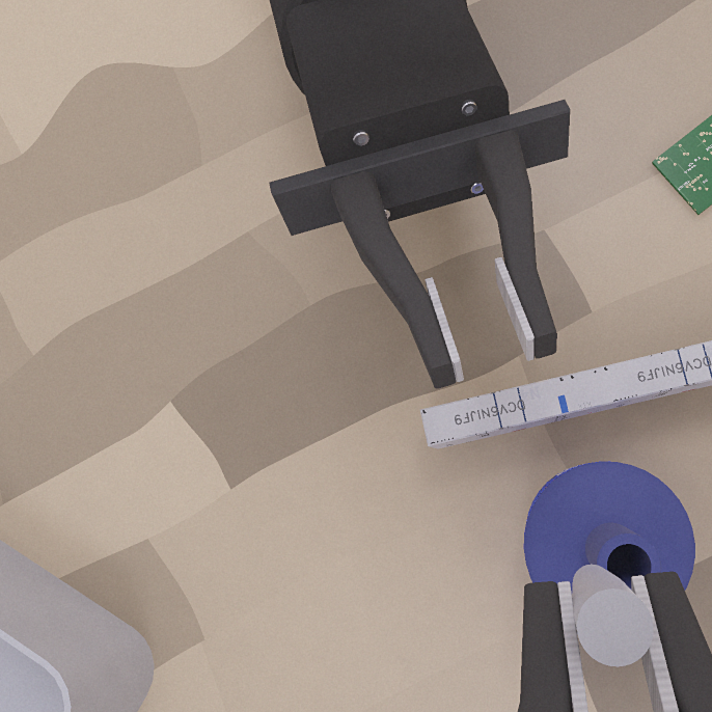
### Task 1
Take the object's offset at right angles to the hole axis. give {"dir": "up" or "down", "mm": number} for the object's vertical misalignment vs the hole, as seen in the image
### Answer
{"dir": "up", "mm": 1.1}

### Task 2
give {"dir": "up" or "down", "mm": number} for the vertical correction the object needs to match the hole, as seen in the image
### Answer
{"dir": "down", "mm": 1.1}

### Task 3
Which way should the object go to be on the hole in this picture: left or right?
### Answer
right
